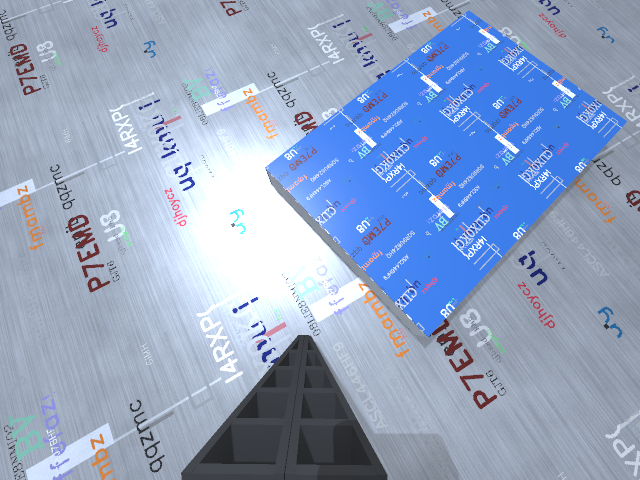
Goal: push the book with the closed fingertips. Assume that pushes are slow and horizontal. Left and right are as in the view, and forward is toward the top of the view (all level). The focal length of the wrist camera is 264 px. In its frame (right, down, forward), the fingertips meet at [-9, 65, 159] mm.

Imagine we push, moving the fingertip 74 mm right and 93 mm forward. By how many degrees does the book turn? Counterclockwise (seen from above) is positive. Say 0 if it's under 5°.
0

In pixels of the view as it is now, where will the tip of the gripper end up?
[413, 204]
